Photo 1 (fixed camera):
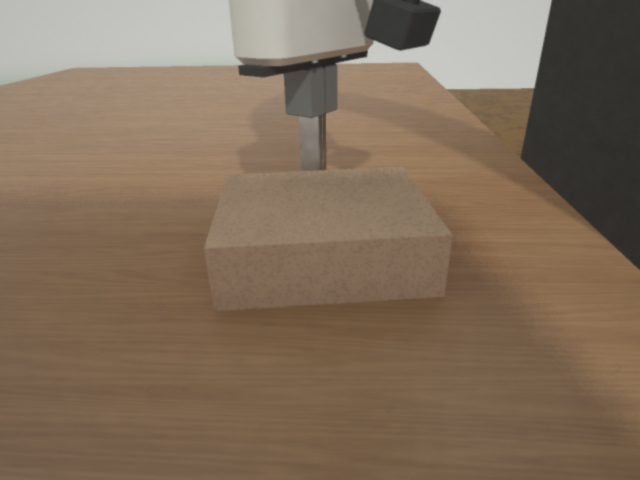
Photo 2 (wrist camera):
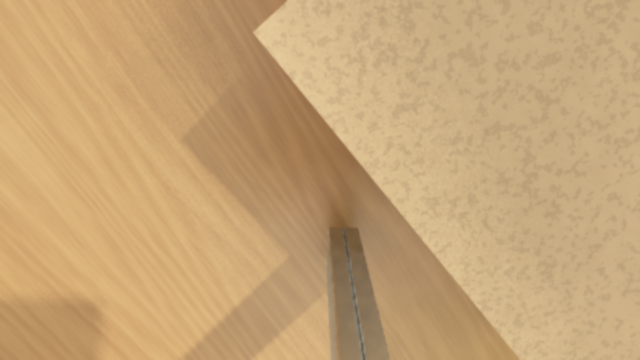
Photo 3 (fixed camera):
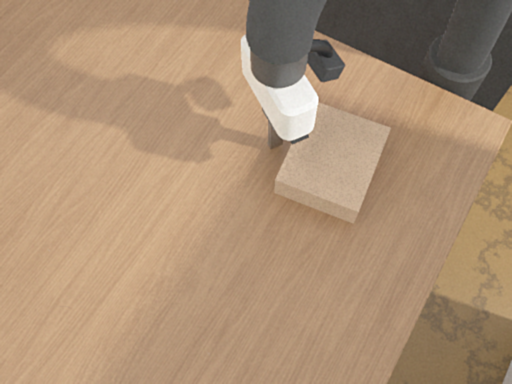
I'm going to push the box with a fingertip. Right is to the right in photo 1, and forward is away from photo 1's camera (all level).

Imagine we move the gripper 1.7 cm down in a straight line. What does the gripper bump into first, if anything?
The table
